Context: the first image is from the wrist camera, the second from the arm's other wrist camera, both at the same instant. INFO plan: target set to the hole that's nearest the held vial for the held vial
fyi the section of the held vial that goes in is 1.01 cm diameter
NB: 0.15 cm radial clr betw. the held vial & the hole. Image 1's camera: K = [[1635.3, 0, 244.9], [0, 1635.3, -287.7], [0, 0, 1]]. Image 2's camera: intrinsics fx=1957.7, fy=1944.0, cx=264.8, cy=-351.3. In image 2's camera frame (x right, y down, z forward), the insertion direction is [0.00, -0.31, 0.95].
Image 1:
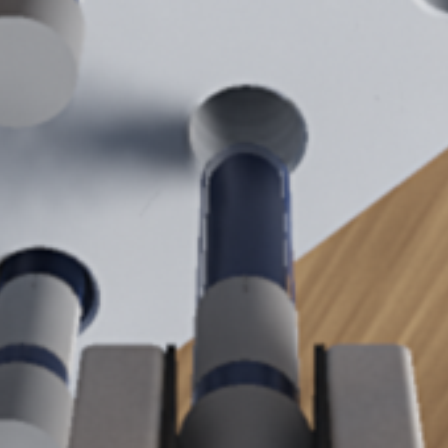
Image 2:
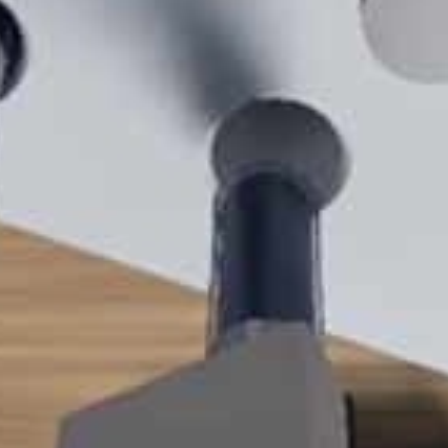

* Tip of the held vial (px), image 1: (245, 177)
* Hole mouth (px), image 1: (245, 137)
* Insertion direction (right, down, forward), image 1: [0.00, -0.31, 0.95]
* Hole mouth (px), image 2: (276, 160)
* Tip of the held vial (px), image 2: (265, 202)
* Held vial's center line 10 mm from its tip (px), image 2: (265, 266)
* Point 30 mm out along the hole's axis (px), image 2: (278, 361)
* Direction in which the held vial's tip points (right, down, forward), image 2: [0.00, -0.31, 0.95]
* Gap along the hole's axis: 6 mm
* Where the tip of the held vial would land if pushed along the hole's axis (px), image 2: (265, 164)
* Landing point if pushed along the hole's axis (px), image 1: (245, 146)
